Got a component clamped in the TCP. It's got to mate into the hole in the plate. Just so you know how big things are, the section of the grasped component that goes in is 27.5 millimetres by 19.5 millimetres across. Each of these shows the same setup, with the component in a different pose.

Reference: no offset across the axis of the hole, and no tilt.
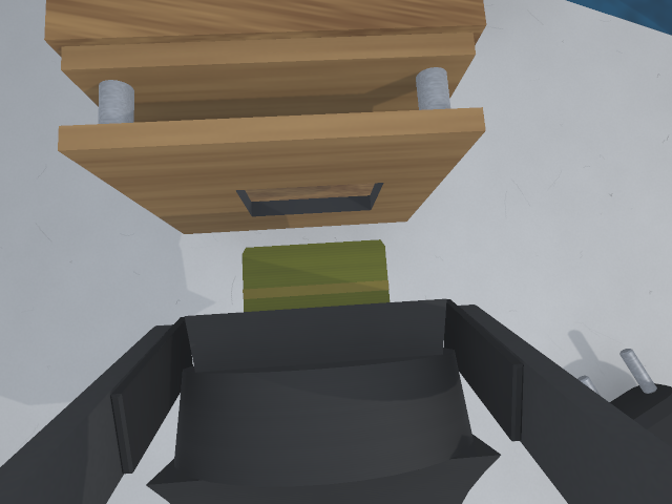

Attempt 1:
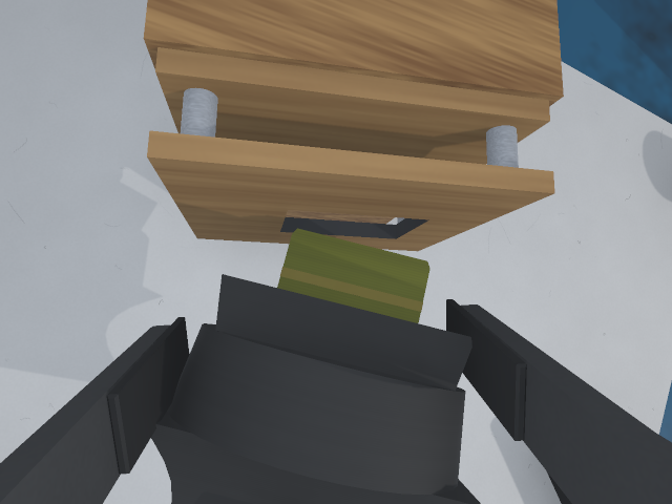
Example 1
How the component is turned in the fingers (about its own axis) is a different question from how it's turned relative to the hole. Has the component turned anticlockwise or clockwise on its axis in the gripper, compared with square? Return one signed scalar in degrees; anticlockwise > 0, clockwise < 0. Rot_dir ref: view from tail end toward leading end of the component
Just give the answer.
0
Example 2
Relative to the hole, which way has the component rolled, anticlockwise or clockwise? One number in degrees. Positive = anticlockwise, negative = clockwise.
9
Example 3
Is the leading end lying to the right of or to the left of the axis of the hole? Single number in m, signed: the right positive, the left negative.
0.0021
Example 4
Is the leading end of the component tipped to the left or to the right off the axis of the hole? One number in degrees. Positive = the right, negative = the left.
13
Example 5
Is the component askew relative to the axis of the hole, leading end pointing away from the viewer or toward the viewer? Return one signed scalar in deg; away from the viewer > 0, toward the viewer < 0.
1
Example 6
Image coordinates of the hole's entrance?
[349, 226]
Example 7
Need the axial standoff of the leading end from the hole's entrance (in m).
0.0061 m

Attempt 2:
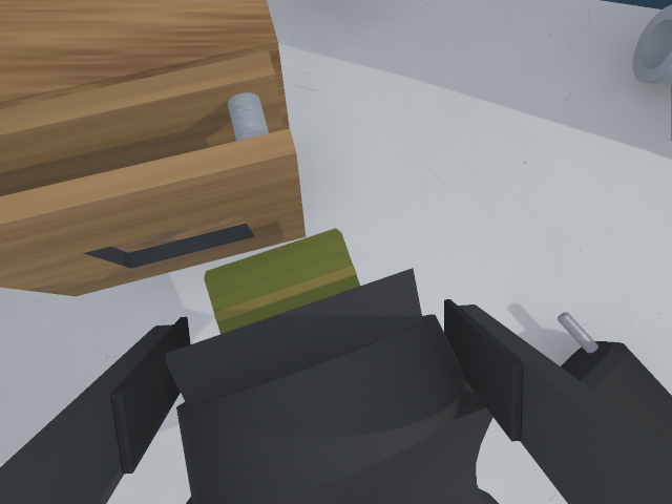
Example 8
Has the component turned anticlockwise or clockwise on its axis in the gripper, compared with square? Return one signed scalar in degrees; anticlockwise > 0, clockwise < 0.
0
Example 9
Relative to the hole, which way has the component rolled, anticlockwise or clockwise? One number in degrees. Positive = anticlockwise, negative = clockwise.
0
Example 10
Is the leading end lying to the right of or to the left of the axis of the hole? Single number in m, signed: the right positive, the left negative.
0.0186
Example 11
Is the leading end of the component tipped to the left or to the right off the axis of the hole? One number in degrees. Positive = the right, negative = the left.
-4
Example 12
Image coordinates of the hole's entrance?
[180, 243]
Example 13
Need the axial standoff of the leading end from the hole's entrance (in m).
0.0074 m

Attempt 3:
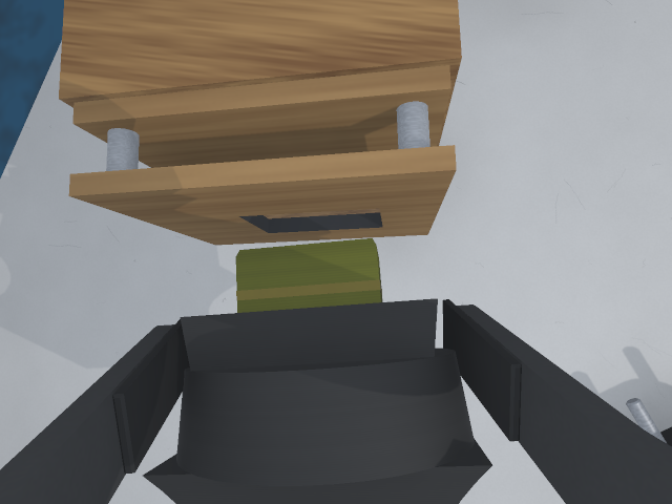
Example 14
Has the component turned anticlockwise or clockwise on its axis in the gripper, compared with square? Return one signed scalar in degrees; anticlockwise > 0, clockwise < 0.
9
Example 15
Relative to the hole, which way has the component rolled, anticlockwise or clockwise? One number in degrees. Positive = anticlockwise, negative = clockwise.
-1
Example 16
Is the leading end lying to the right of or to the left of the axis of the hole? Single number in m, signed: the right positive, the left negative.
-0.0010
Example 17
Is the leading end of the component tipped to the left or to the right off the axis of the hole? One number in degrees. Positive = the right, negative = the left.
-2
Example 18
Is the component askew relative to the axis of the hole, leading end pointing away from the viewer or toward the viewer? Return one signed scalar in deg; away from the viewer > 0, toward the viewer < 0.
2
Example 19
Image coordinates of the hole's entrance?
[317, 222]
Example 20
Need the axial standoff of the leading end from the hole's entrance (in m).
0.0071 m
